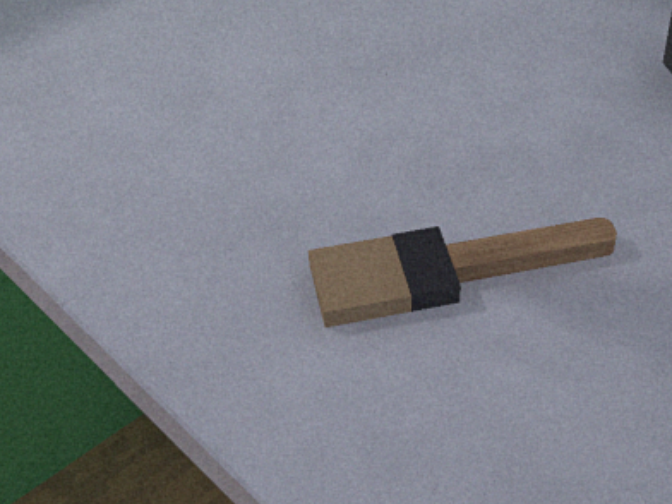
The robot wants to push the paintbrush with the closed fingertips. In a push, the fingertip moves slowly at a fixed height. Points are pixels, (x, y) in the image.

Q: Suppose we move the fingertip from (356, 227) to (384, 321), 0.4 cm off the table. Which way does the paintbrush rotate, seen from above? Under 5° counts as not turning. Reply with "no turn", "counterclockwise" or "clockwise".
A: counterclockwise
